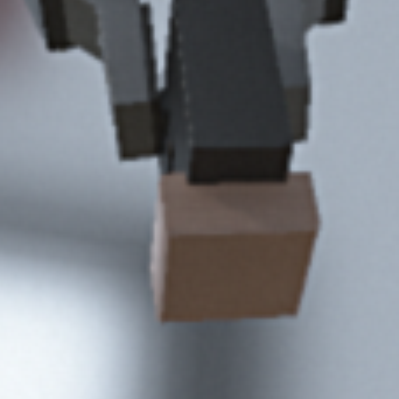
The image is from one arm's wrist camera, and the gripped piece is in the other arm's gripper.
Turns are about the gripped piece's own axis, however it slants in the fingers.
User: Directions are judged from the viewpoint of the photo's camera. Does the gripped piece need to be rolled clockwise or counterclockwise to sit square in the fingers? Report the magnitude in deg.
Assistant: counterclockwise, 7°
